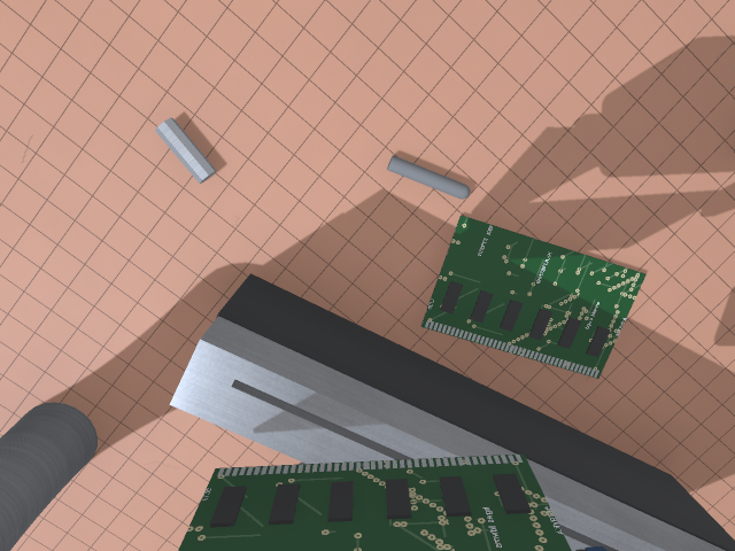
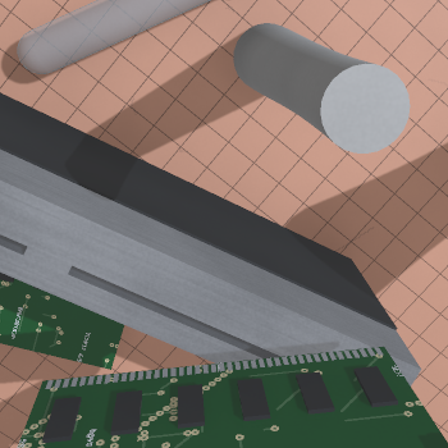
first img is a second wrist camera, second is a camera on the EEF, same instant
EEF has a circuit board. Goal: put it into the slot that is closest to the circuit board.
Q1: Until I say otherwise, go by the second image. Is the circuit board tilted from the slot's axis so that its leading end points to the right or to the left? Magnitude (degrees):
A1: 2° left
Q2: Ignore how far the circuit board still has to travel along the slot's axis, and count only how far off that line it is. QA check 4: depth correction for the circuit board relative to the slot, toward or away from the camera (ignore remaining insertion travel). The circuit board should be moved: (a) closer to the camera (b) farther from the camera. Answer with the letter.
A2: a
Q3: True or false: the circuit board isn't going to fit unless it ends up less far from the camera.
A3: True
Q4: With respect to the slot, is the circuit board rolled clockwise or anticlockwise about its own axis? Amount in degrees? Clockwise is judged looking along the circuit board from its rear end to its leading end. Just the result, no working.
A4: 30° anticlockwise
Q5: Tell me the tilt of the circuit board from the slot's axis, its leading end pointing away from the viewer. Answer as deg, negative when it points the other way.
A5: 1
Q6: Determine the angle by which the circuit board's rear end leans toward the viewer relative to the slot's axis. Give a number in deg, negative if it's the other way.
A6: 1
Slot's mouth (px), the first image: (365, 441)
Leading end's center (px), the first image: (369, 463)
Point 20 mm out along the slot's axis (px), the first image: (367, 482)
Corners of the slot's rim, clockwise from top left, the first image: (238, 380), (487, 492), (483, 498), (234, 388)
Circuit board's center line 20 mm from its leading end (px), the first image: (369, 512)
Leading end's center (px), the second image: (217, 365)
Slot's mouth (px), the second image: (218, 334)
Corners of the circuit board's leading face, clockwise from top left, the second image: (51, 379), (376, 346), (376, 352), (52, 385)
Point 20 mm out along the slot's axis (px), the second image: (221, 377)
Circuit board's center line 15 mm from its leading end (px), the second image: (221, 402)
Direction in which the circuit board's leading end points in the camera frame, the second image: [-0.09, -0.19, 0.98]
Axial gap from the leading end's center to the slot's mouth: 13.0 mm
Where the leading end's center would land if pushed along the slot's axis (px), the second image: (215, 338)
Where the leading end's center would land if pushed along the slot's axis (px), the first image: (368, 438)
